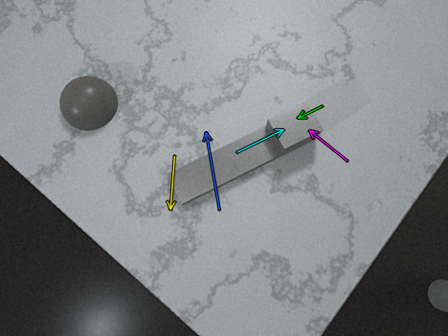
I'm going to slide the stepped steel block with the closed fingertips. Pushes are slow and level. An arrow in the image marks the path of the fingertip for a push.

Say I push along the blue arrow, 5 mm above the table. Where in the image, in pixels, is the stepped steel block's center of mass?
[261, 146]

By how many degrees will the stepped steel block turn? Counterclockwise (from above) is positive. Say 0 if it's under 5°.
-41
